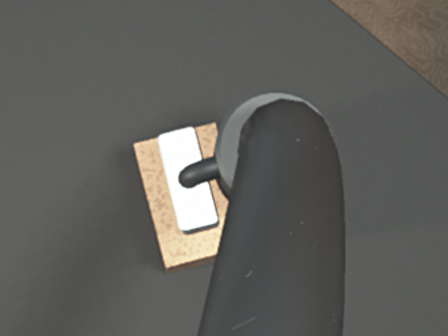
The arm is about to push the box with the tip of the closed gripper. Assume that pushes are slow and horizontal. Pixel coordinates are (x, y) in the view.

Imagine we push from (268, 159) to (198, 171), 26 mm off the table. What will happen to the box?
It slides, and turns counterclockwise by about 10° (seen from above).
